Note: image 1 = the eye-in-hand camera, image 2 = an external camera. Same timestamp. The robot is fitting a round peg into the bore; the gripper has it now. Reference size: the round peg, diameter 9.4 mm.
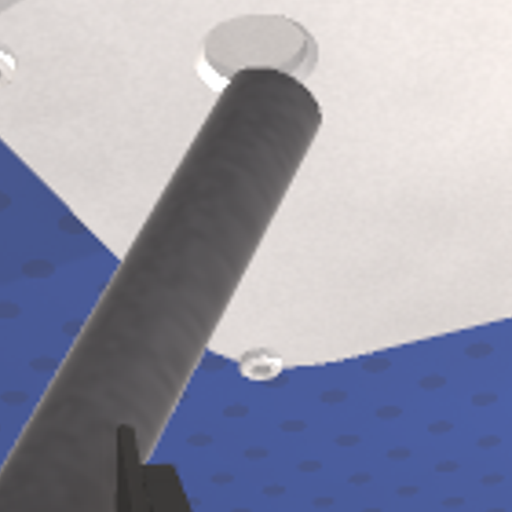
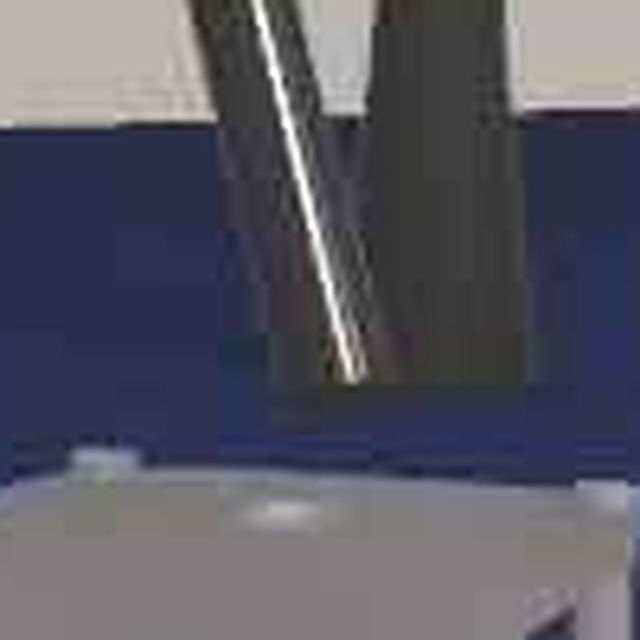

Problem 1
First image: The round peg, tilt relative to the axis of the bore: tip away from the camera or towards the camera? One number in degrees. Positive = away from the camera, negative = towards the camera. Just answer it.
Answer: 8
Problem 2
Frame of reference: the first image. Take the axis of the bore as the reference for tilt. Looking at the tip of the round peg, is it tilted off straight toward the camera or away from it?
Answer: Away
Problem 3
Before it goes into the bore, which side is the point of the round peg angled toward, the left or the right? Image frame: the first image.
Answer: It's angled toward the right.
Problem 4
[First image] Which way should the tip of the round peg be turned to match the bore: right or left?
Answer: Left
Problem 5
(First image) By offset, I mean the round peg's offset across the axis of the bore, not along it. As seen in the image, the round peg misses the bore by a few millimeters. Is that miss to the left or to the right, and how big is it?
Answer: To the right, 1.5 mm
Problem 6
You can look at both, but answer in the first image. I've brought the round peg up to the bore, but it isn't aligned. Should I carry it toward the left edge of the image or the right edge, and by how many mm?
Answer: The left edge, 1.5 mm
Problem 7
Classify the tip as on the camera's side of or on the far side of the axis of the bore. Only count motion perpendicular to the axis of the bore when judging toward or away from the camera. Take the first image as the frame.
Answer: camera's side
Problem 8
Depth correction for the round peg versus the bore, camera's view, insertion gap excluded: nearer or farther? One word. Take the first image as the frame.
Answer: farther
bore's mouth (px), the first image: (256, 57)
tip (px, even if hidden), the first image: (278, 97)
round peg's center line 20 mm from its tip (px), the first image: (195, 246)
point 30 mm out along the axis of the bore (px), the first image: (285, 310)
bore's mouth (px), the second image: (301, 517)
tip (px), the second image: (343, 410)
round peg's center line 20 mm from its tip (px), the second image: (289, 190)
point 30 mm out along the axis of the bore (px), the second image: (307, 169)
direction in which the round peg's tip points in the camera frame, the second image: [0.28, 0.92, -0.27]
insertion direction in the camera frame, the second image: [-0.03, 1.00, 0.06]
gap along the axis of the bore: 8.8 mm
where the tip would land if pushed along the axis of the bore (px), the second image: (341, 512)
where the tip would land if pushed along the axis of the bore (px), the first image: (268, 30)
